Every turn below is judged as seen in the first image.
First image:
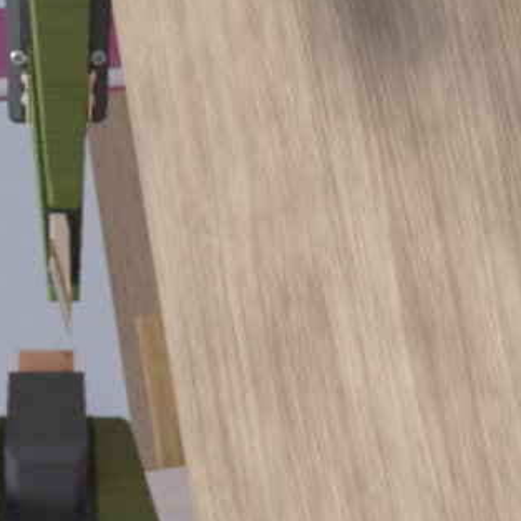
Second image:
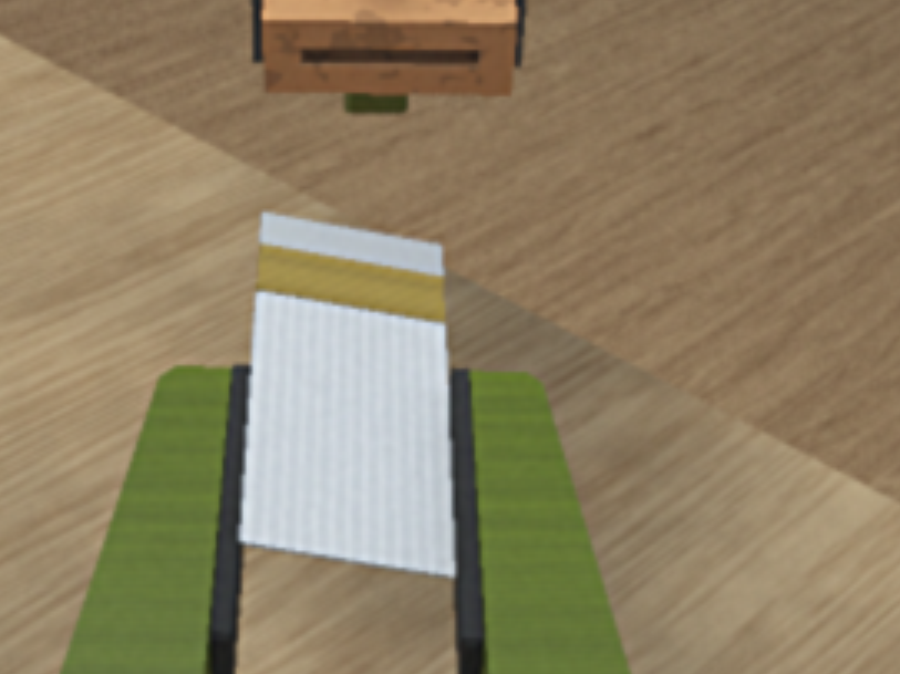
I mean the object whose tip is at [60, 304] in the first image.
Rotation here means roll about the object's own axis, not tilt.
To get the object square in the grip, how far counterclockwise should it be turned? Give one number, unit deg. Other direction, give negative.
-13
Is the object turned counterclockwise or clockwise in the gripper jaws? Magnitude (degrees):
counterclockwise, 13°
